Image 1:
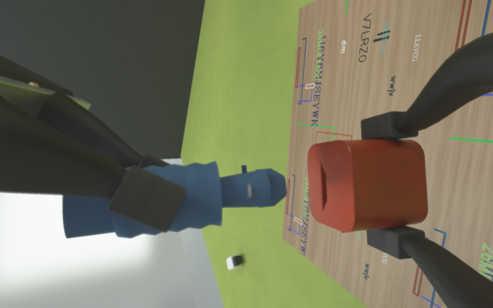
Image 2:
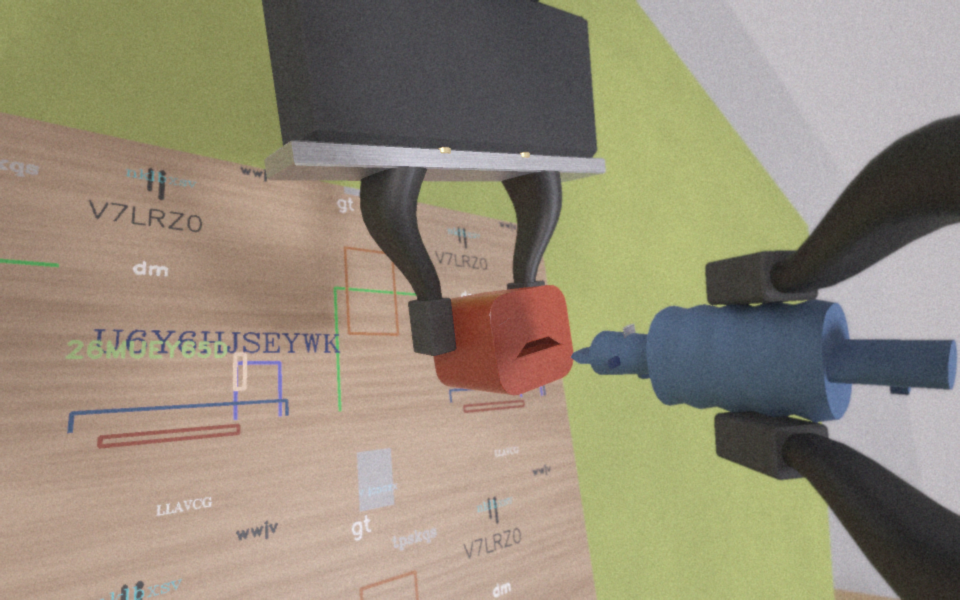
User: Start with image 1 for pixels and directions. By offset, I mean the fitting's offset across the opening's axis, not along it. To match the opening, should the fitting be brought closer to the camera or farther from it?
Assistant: Closer

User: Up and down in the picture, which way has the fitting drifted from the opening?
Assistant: Up

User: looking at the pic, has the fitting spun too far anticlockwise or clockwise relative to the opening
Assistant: anticlockwise

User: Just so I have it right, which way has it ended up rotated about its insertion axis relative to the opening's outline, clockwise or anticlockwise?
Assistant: Anticlockwise

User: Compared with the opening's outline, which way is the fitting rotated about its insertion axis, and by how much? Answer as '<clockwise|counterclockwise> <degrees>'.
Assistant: counterclockwise 4

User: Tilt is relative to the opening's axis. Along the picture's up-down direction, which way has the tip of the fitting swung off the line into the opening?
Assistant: Upward

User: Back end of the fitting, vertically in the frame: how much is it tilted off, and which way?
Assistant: 2°, down

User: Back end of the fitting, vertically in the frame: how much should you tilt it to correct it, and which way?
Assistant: 2°, up
